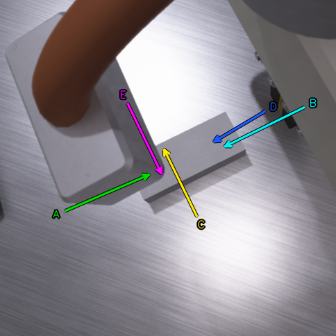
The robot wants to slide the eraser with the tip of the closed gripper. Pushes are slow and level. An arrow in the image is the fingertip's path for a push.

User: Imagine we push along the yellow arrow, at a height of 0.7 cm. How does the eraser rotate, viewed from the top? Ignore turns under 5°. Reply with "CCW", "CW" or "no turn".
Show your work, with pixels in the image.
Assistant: The push goes from (196, 216) to (164, 149).
In the image, it goes mostly up.
The center of mass is at (187, 157).
The push's line passes left of the center of mass.
Pushing up, left of the center of mass, turns it clockwise.
Answer: CW
